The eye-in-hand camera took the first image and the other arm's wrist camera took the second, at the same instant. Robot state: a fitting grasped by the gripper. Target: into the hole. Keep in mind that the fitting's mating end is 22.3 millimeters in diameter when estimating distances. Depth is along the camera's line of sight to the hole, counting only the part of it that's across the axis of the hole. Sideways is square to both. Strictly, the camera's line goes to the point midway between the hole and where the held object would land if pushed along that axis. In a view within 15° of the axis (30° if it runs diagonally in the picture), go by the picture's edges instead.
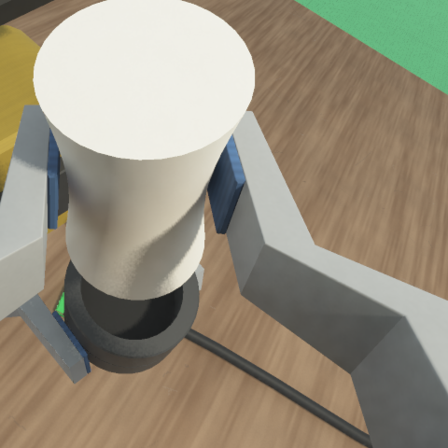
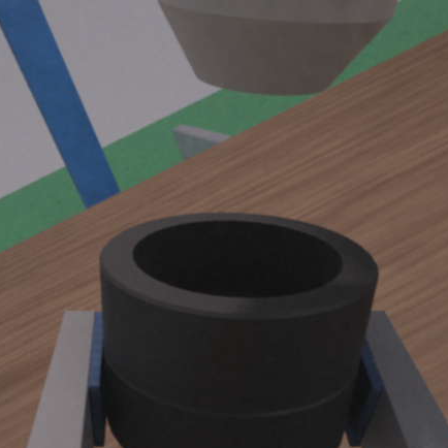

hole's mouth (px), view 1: [131, 286]
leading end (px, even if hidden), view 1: [133, 254]
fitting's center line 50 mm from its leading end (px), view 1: [139, 111]
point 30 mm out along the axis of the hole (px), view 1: [149, 242]
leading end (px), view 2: [261, 79]
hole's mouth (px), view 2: [235, 253]
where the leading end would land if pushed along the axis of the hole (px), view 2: [244, 260]
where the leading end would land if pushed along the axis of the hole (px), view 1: [123, 281]
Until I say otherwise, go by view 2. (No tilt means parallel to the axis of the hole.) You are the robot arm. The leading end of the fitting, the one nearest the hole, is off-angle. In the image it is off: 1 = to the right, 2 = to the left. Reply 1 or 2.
2
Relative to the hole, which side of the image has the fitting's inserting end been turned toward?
Left
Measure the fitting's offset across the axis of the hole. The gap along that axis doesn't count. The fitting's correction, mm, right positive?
-1.2 mm
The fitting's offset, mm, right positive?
1.2 mm
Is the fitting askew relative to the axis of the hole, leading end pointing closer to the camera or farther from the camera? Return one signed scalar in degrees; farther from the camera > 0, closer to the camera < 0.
5
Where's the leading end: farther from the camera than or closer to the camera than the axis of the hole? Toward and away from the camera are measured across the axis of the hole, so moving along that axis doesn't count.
closer
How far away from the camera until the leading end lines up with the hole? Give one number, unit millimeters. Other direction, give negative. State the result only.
2.0
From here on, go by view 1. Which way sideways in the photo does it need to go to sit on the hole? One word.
right
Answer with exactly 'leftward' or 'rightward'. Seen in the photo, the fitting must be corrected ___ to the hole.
rightward
